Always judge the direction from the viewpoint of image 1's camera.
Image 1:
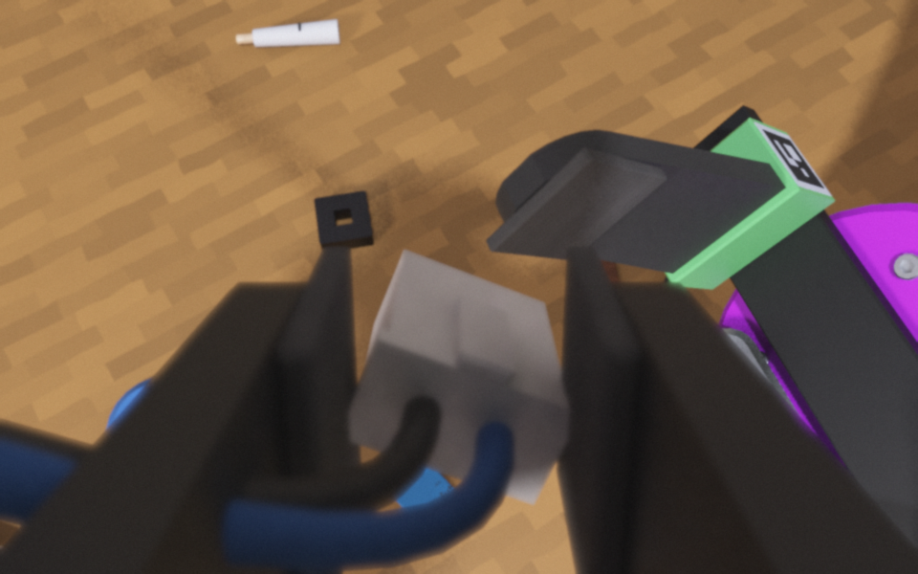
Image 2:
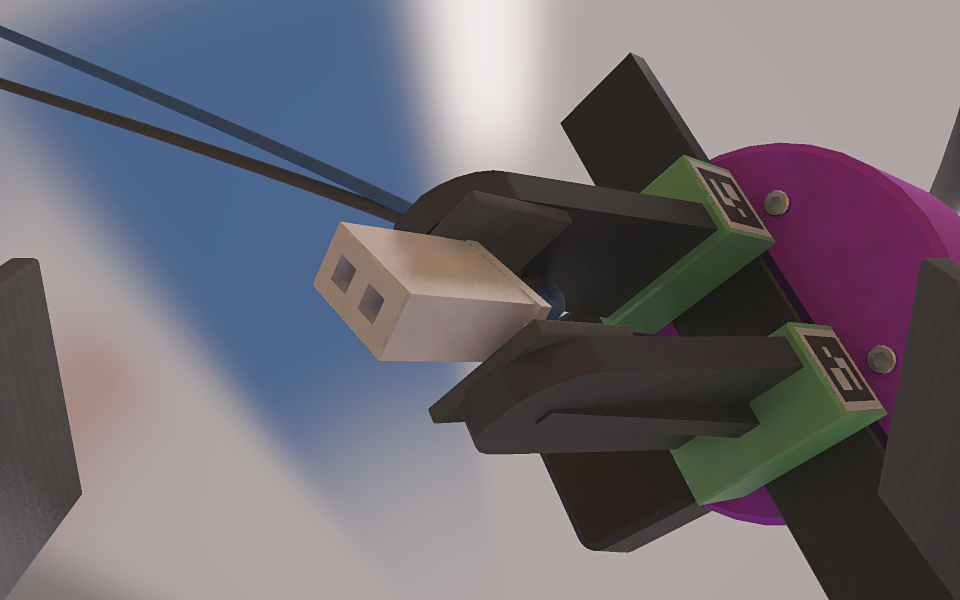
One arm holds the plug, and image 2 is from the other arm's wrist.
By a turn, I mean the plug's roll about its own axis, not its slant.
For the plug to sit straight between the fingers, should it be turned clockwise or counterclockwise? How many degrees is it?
Counterclockwise, 22°
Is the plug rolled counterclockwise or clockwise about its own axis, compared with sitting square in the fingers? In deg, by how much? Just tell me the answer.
Clockwise, 22°
